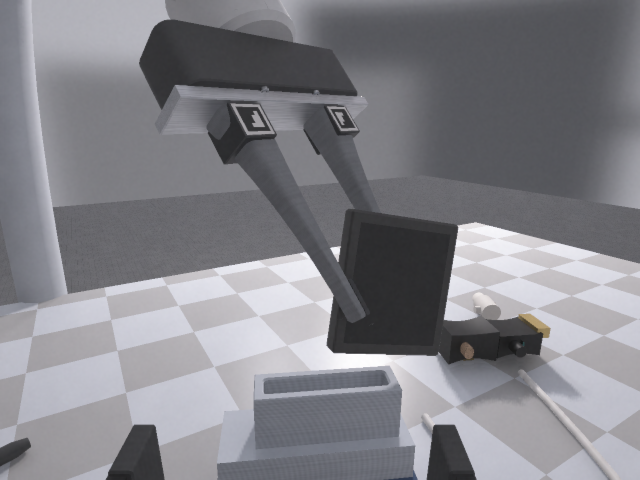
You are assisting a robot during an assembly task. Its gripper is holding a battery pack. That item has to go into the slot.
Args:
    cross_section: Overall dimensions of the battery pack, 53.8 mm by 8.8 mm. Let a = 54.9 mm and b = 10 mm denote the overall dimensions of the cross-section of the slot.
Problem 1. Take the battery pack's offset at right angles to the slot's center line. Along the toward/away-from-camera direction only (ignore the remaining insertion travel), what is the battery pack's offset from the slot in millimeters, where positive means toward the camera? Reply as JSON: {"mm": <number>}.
{"mm": -10.6}

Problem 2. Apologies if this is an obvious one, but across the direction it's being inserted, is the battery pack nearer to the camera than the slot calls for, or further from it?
further

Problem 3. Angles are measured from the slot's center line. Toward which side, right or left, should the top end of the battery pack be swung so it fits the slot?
left

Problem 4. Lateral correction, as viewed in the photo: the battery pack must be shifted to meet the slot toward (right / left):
Left

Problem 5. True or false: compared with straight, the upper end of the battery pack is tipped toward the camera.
False

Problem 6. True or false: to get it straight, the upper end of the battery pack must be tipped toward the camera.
True
